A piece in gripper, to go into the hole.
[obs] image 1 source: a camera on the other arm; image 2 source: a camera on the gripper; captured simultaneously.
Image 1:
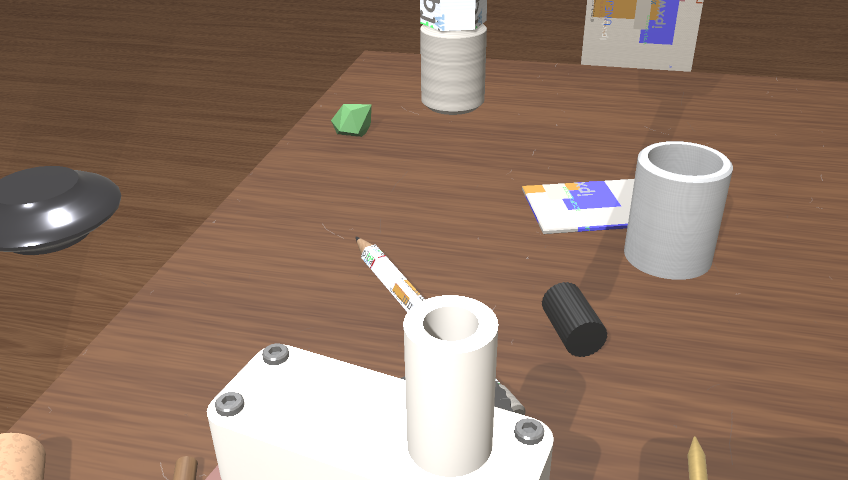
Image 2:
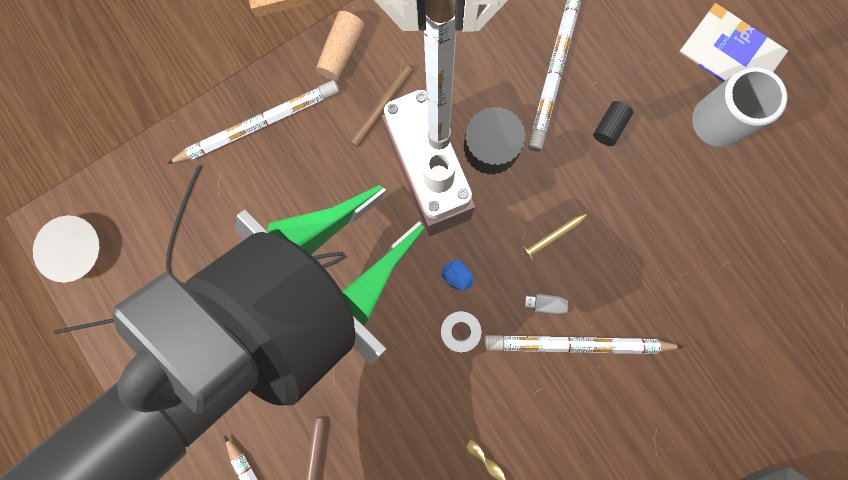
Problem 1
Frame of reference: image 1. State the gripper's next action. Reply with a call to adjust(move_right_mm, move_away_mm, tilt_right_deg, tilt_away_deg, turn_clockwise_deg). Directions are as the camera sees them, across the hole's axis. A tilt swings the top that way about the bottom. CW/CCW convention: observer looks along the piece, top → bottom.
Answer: adjust(0.0, 0.0, 0, 0, 0)
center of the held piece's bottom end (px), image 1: (452, 105)
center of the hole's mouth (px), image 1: (450, 323)
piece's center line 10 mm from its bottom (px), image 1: (453, 44)
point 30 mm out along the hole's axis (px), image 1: (452, 185)
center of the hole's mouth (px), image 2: (439, 164)
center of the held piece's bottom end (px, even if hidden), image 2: (439, 139)
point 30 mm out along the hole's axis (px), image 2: (439, 148)
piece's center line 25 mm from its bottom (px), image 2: (439, 122)
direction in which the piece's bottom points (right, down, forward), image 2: [0.02, 0.13, 0.99]
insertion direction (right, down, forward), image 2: [0.02, 0.13, 0.99]
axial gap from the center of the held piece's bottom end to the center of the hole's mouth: 44.8 mm
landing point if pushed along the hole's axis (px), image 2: (439, 164)
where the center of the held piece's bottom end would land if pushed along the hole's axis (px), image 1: (450, 323)
